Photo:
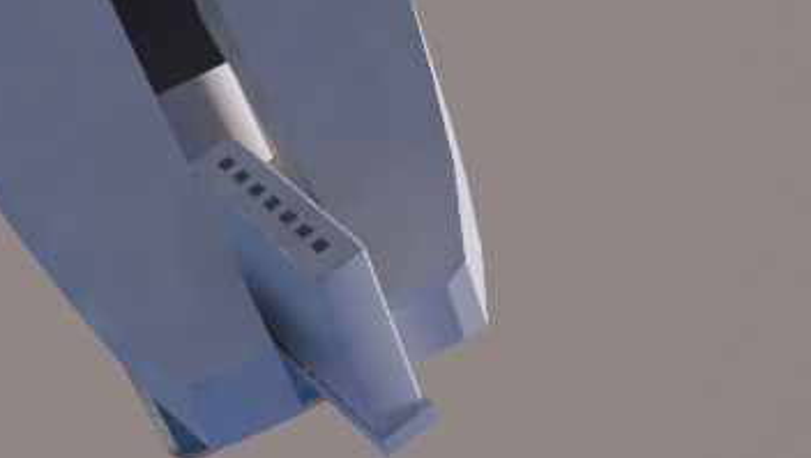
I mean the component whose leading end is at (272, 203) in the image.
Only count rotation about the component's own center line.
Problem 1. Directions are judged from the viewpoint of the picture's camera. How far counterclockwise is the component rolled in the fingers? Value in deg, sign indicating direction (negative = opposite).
16.2
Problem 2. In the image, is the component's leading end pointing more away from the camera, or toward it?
toward
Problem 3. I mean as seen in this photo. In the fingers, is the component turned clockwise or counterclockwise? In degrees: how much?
16.2° counterclockwise
